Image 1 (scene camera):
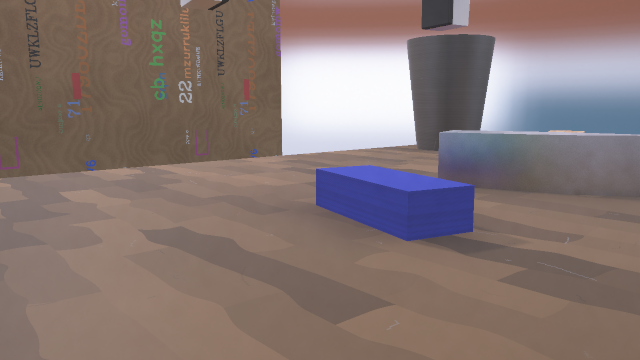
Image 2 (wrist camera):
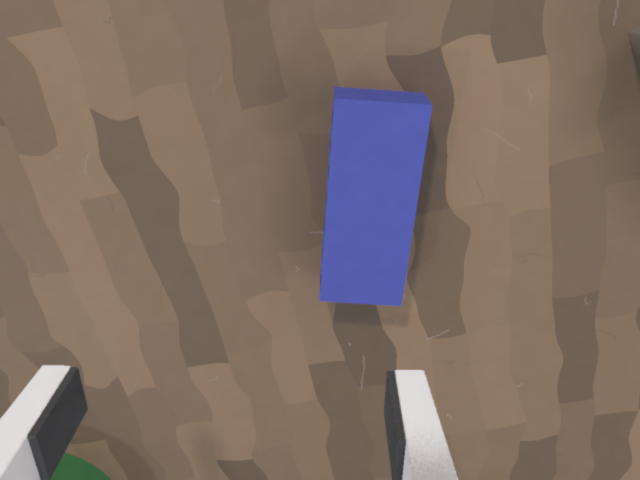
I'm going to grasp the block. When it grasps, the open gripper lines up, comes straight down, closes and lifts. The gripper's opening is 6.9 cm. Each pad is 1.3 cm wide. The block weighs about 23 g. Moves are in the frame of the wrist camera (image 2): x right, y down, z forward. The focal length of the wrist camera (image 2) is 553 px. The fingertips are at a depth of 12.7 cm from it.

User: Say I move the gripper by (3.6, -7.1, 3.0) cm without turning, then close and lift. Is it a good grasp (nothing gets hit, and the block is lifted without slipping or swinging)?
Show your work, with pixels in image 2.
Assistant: Open fingertips: (255, 109) and (498, 111)
Their height above the table: 0.6 cm
Way in: clear.
The fingers overlap it by 1.0 cm from their tips.
Width at the pads: 2.5 cm
Once gripped, the pads press on it head-on.
Weight: about 23 g
Center of mass: (369, 201), 2.8 cm horizontally from the middle of where it's gripped
The pads can hold that.
Answer: Yes.

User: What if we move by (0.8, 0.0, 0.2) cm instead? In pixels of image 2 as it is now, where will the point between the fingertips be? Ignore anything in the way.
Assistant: (270, 387)
